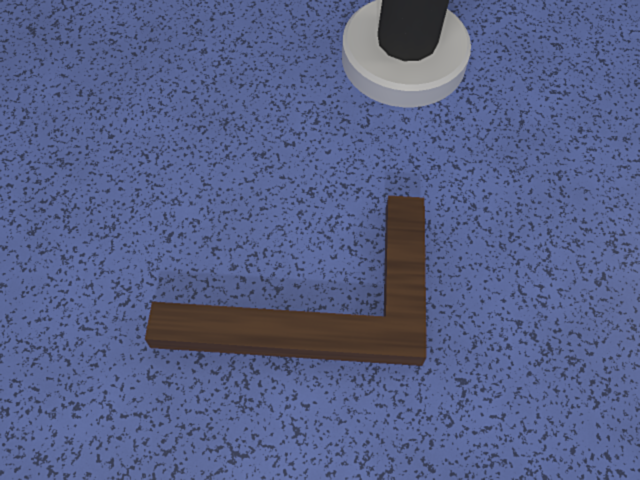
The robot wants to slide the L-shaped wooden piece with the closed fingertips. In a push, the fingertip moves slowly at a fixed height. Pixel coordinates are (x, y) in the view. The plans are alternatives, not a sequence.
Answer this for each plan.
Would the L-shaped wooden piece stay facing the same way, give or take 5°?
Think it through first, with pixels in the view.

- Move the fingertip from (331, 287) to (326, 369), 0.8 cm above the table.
Center of mass: (328, 307)
Looking along the push, its line passes 0.1 cm left of the center of mass.
That leaves almost no lever to turn it.
Answer: Yes.

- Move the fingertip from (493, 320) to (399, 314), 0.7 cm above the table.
Center of mass: (328, 307)
Looking along the push, its line passes 0.1 cm left of the center of mass.
That leaves almost no lever to turn it.
Answer: Yes.
